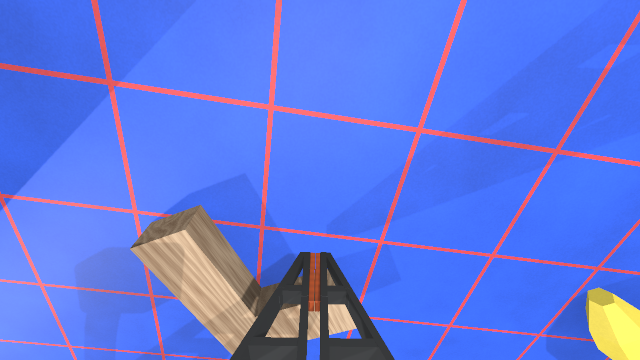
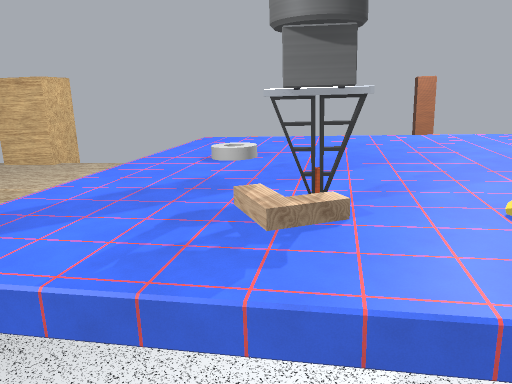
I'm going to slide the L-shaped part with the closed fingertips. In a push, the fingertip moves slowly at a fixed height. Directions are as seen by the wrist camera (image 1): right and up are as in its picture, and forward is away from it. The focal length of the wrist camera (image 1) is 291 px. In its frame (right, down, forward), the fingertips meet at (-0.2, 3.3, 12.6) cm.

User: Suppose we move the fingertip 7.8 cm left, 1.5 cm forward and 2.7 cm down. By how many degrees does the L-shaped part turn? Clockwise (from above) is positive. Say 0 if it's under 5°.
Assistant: -55

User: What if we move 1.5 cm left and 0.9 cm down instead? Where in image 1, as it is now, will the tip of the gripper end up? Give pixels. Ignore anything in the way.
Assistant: (279, 277)

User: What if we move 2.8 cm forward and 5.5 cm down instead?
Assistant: (316, 346)
